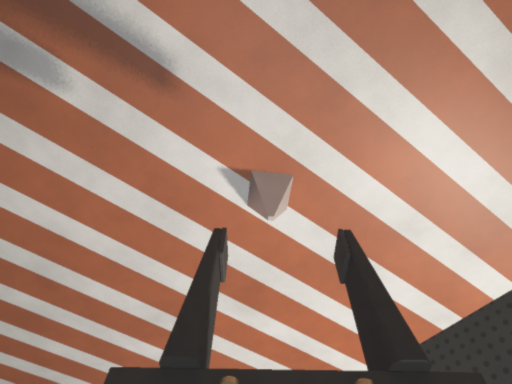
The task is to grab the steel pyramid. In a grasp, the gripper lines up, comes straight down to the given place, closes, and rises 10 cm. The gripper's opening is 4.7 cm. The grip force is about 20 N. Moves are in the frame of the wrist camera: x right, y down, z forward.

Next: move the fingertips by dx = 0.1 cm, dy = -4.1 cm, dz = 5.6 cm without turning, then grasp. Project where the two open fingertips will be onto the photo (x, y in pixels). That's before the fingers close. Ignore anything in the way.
(237, 160) and (315, 161)

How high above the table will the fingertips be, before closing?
1.3 cm

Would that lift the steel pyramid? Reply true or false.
false

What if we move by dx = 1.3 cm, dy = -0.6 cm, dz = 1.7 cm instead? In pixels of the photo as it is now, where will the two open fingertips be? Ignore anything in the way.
(256, 224) and (353, 225)

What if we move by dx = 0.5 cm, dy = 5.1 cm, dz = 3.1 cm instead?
(241, 329) and (330, 330)
